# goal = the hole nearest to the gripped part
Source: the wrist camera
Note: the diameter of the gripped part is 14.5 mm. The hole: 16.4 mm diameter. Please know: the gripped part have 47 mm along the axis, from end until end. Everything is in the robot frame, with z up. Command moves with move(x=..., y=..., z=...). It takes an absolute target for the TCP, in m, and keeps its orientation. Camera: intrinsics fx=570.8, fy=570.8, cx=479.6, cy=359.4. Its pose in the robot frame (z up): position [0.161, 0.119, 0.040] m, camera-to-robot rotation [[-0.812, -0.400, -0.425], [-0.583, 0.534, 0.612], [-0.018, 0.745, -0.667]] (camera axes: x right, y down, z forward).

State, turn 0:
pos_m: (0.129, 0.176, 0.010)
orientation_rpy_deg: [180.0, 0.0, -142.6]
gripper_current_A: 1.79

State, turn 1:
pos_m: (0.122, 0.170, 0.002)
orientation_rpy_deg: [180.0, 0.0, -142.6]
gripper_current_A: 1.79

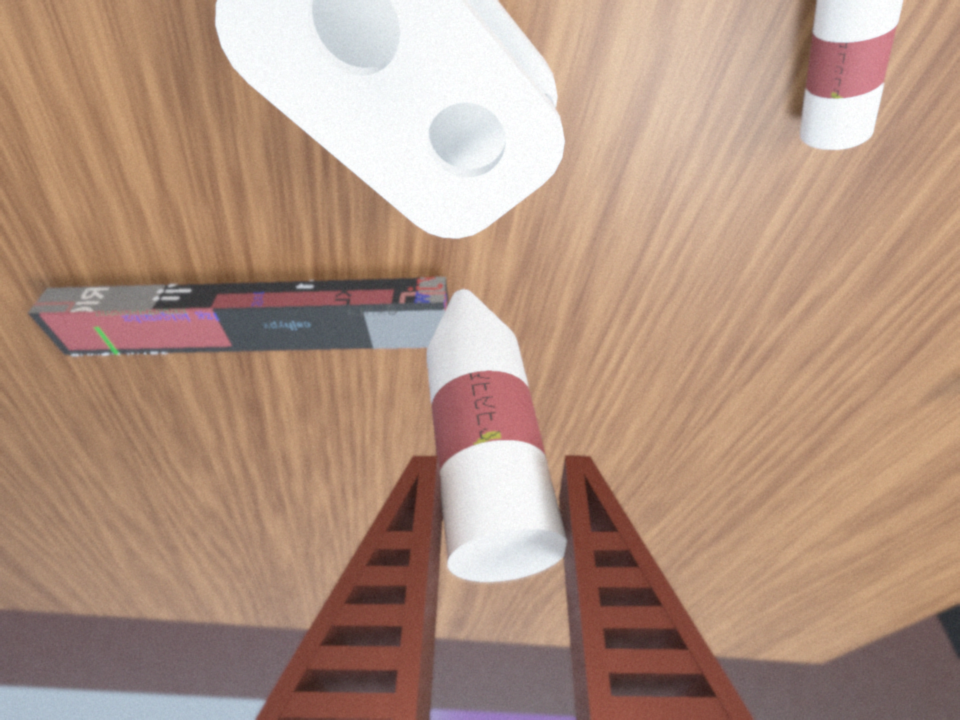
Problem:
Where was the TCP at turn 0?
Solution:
(0.129, 0.176, 0.010)

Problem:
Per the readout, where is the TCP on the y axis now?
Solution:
0.170

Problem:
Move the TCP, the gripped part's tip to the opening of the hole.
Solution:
move(x=0.128, y=0.163, z=-0.036)
